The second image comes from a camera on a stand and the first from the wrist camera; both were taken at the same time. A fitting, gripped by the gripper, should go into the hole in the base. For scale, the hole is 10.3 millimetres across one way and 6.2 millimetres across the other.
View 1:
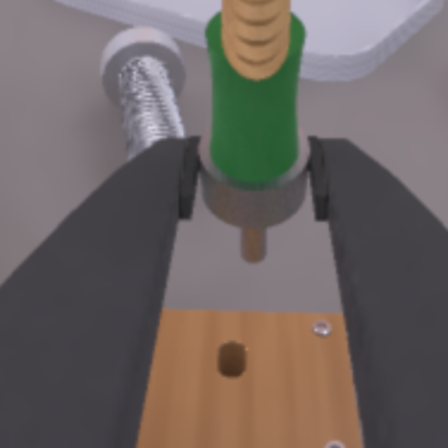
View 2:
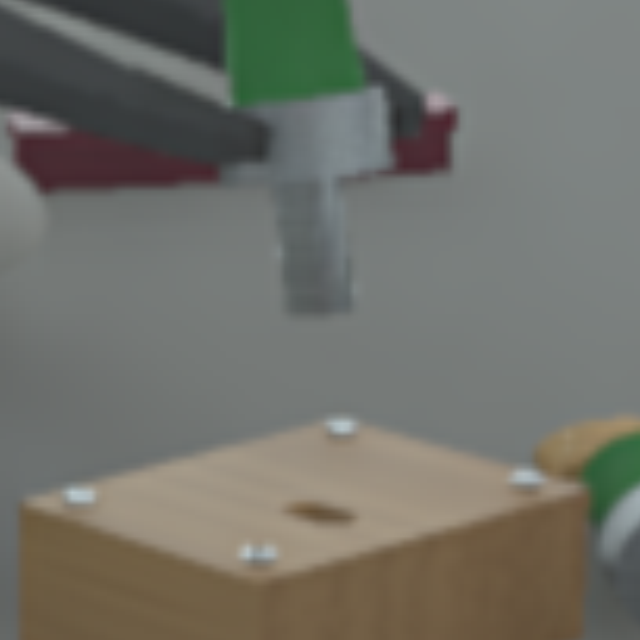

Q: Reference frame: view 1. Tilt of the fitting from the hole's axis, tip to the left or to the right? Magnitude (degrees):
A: 2° right
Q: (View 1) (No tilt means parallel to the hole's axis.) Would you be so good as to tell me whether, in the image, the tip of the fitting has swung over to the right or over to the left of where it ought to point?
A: It has swung 2° over to the right.
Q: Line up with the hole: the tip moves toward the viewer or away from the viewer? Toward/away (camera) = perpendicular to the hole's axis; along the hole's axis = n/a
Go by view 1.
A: Toward
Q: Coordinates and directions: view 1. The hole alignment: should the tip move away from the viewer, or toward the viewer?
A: Toward
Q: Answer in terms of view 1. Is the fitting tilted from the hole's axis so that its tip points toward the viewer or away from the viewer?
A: Away
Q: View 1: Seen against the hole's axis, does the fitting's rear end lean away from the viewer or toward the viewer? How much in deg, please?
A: 12° toward
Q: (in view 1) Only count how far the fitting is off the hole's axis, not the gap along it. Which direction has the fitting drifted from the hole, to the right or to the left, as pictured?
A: It has drifted to the right.
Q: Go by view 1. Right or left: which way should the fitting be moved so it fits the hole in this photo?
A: left
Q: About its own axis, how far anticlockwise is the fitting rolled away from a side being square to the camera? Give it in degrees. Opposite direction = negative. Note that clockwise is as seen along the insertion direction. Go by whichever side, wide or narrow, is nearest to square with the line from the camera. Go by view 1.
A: +1
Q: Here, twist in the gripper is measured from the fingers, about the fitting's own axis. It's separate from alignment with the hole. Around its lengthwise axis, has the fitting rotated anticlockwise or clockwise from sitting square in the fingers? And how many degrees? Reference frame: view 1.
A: 1° anticlockwise
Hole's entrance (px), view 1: [232, 358]
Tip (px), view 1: [253, 245]
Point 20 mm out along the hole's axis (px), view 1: [235, 286]
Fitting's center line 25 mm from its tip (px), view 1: [254, 158]
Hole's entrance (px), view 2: [320, 513]
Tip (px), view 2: [321, 313]
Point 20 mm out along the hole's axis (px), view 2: [322, 367]
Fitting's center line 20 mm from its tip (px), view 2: [303, 159]
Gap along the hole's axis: 28.5 mm
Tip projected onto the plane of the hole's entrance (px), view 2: [317, 523]
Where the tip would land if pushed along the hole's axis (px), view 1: [246, 350]
